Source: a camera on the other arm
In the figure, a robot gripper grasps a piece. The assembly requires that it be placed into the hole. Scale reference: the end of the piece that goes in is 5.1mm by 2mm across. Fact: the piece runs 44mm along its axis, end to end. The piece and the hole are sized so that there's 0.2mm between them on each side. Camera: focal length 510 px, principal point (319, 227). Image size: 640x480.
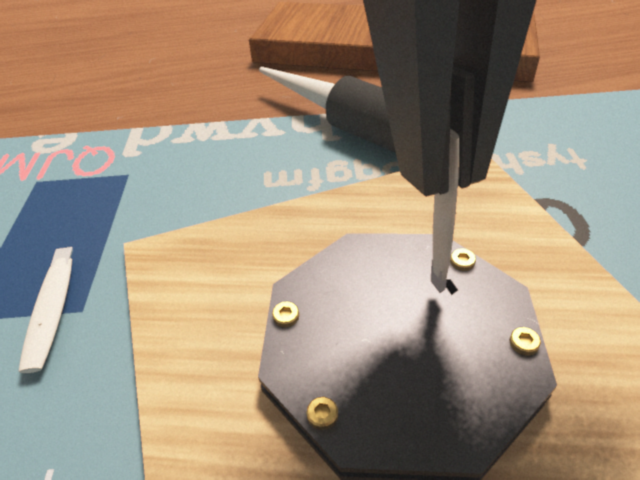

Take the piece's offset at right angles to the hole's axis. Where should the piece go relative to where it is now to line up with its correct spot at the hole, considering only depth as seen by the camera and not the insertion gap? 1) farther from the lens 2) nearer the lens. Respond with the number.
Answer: 1
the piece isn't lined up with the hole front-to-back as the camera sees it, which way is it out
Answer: forward, toward the camera
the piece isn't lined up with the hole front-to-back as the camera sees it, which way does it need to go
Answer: back, away from the camera
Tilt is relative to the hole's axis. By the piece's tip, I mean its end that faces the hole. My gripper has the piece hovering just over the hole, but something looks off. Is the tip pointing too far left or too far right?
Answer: Too far right.
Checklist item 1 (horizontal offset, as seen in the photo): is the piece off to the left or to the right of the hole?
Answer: Left
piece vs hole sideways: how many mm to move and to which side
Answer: 2.9 mm, right
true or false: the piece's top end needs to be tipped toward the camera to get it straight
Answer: true
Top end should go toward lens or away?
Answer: toward
